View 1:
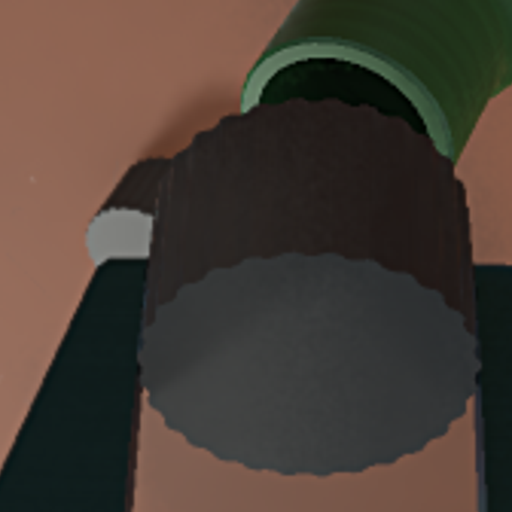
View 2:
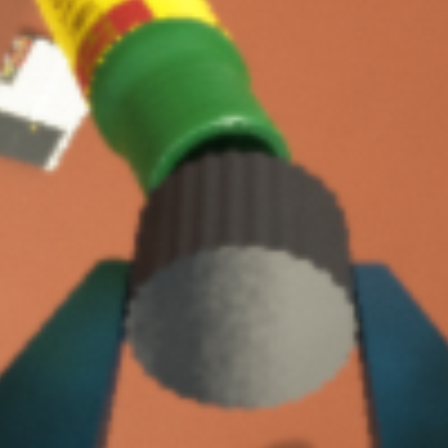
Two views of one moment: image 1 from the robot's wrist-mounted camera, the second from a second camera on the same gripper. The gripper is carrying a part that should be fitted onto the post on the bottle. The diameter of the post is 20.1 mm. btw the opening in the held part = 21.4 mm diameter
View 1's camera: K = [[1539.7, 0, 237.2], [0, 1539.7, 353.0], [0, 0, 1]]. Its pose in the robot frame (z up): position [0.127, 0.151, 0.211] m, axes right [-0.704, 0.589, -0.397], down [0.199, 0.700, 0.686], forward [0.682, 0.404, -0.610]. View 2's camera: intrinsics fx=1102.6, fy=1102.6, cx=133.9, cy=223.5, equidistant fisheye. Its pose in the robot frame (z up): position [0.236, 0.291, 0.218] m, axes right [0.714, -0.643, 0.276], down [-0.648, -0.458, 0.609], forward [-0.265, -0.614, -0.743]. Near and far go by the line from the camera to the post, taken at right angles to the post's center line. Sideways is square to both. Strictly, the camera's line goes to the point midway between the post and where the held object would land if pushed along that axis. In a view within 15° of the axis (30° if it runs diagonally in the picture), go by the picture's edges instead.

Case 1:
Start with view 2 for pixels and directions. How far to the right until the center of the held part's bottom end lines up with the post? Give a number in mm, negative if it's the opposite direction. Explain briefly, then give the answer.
Leading end at [242, 237], post at [222, 183]
Gap along the axis ≈ 11.1 mm
Pushed straight on, it lands at [212, 184]
Its miss has a component of 8.9 px to the left
Scale that way ≈ 7.64 px/mm
Offset = 8.9 / 7.64 = 1.2 mm
Final answer: 1.2
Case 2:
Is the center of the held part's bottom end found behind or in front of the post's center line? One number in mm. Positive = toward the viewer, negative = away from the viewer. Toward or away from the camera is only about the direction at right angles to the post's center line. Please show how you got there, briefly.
View 2: leading end at [242, 237], post at [222, 183]
View 1: leading end at [310, 220], post at [343, 136]
Let g be the gap along the axis, d the offset away from view 2's camera, and s the offset to the right in view 2
s ≈ -1.2 mm
In view 2 it looks 6.9 mm out along the axis: 0.67 g + 0.74 d = 6.9
In view 1 it looks 7.4 mm out along the axis: 0.69 g - 0.52 d + 0.5 s = 7.4
Solving: g = 11.1 mm, d = -0.7 mm
Final answer: 0.7
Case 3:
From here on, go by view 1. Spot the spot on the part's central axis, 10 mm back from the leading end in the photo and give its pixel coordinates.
[309, 308]
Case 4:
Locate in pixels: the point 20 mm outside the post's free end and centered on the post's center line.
[254, 285]
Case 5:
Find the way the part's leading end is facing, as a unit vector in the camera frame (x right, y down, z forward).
[0.05, -0.75, 0.66]
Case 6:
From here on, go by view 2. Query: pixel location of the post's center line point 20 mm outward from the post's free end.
[279, 282]
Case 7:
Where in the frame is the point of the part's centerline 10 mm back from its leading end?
[241, 292]
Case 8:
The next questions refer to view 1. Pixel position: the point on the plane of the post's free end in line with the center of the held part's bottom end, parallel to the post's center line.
[357, 141]
